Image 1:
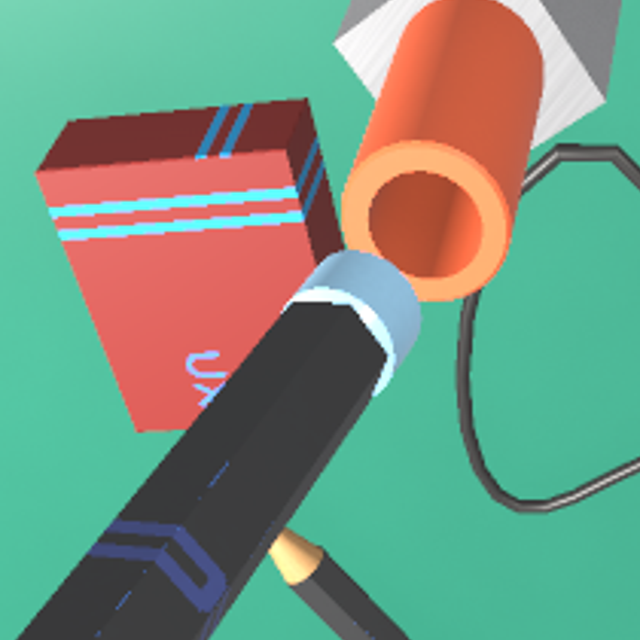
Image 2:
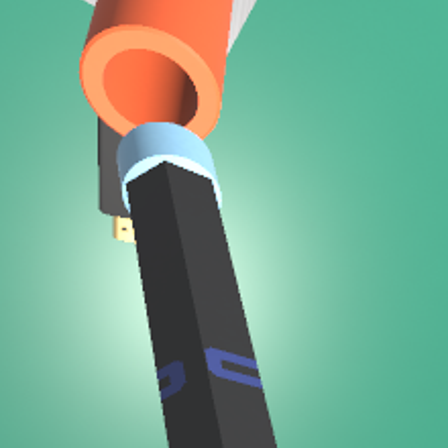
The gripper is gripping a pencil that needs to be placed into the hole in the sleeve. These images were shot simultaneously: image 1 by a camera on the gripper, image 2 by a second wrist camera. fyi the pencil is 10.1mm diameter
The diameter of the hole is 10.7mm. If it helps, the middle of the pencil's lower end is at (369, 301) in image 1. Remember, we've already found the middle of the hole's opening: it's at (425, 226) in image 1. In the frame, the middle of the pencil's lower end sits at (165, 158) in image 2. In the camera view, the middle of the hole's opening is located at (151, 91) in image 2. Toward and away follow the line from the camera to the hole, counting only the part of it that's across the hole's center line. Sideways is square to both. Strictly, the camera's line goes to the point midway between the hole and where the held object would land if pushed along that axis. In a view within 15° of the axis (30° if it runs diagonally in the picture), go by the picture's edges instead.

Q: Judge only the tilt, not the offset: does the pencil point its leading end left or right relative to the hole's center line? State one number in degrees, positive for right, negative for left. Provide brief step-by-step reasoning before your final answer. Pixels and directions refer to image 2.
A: Leading end at (165, 158)
30 mm back along its center line: (198, 322)
If it were straight, that would be at (137, 326)
The difference has a component of 59.1 px right
At about 11.25 px/mm, that's 59.1 / 11.25 = 5.3 mm
Its rear end leans asin(5.3 / 30) = 10° that way, so its leading end points left
Answer: -10
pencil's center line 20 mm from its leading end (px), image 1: (277, 425)
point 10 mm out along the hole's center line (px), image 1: (408, 285)
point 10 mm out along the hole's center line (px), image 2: (142, 135)
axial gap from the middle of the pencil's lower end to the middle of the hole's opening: 14.6 mm
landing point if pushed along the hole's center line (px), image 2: (175, 93)
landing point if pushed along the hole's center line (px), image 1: (396, 214)

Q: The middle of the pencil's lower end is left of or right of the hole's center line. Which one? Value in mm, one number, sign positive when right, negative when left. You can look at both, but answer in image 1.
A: -2.8

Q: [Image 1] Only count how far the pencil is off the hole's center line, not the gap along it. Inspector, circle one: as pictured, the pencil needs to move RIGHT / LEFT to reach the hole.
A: Right
